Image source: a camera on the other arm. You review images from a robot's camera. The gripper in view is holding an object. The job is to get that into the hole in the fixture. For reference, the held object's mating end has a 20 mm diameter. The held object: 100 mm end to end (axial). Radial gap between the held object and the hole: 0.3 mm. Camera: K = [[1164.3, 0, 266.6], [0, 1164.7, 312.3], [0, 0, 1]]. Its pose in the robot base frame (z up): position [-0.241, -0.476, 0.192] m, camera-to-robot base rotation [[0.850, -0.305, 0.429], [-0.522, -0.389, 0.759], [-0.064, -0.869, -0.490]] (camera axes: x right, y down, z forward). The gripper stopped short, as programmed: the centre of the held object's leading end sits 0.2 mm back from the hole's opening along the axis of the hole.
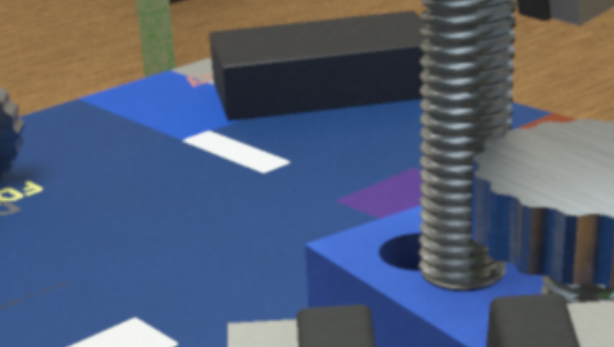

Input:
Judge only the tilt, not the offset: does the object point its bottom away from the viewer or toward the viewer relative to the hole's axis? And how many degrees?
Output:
0 degrees
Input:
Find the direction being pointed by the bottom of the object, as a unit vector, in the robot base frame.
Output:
[0.00, 0.00, -1.00]
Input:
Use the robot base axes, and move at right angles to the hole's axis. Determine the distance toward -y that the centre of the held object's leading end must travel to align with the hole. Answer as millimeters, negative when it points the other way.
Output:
-15
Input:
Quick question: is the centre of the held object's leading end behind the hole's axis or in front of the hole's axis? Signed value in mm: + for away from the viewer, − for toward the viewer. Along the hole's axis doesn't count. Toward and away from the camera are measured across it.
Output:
-11
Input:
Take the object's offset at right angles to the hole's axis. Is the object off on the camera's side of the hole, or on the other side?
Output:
the camera's side
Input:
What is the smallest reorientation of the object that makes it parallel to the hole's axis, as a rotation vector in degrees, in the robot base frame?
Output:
[0, 0, 0]
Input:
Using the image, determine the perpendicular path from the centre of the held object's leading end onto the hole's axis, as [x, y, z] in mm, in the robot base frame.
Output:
[-0.2, 15.0, 0.0]
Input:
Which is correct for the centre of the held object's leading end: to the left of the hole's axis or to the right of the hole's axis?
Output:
right
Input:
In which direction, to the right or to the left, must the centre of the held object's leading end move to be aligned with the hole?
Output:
left
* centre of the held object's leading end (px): (462, 273)
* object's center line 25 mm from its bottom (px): (464, 172)
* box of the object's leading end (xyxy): [423, 255, 502, 291]
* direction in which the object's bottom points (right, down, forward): [0.06, 0.87, 0.49]
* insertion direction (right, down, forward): [0.06, 0.87, 0.49]
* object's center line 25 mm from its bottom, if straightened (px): (464, 172)
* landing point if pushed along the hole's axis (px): (462, 273)
